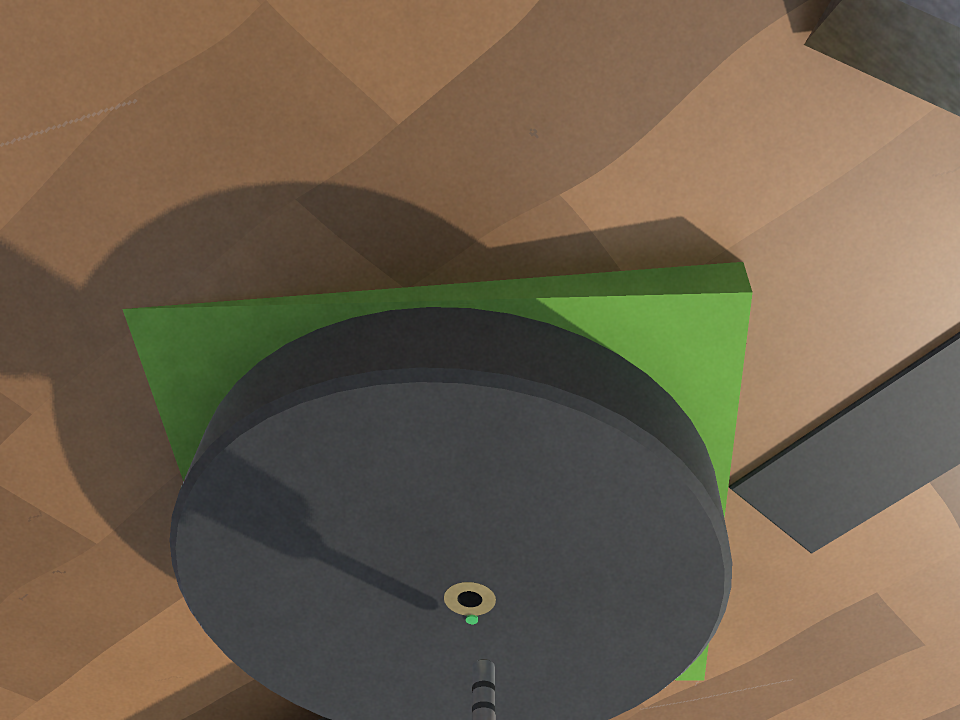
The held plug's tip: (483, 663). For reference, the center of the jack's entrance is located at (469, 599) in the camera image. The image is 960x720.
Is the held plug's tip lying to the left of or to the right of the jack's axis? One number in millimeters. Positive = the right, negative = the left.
2.9
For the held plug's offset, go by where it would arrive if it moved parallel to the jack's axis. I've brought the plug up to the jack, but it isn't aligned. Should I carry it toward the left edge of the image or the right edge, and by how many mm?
The left edge, 2.9 mm
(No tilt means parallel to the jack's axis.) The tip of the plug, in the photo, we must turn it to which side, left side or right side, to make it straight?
right
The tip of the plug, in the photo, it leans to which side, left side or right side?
left
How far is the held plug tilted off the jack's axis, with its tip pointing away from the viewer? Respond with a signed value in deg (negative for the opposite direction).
-2
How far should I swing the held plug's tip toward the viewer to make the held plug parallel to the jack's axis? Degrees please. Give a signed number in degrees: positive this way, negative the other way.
-2
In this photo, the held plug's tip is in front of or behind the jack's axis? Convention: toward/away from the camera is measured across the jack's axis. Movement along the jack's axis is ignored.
behind
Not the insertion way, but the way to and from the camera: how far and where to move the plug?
7.8 mm closer to the camera
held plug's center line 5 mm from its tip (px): (483, 691)
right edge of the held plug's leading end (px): (491, 663)
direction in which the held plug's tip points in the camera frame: [0.00, -0.63, 0.78]
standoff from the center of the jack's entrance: 6.1 mm
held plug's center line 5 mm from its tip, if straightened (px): (481, 691)
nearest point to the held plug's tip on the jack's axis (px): (467, 631)
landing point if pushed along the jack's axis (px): (485, 631)
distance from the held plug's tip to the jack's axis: 8.3 mm
